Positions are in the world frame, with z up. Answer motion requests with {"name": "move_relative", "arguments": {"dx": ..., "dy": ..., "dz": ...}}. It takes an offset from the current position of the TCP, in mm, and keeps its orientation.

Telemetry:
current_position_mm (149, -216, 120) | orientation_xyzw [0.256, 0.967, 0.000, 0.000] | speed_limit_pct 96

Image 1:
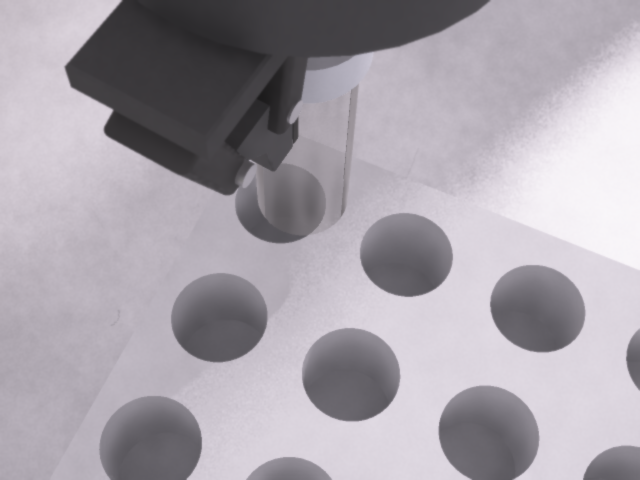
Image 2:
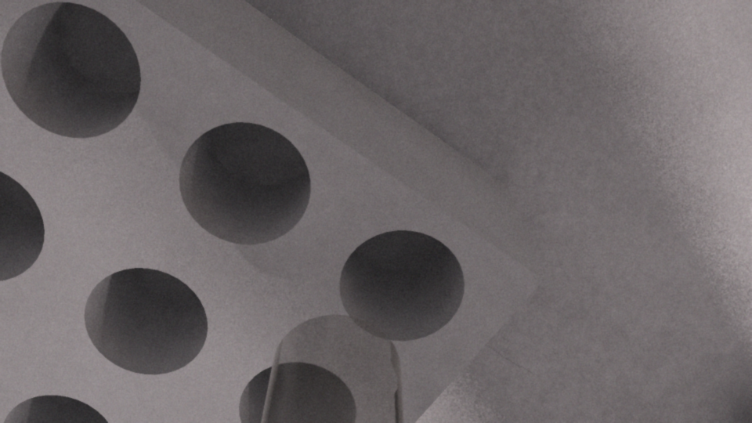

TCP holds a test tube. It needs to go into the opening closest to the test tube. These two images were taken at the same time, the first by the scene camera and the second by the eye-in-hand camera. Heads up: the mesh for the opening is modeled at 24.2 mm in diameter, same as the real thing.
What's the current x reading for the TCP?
149 mm
